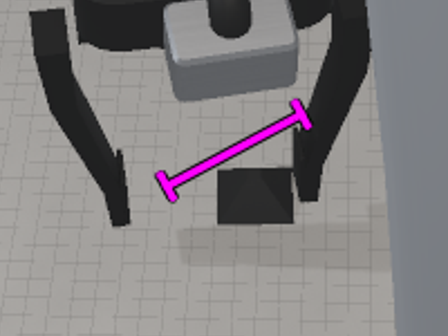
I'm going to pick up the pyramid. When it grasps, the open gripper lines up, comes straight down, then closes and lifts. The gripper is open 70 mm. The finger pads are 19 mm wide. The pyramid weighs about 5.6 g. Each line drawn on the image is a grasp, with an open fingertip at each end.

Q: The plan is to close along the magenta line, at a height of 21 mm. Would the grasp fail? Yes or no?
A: Yes
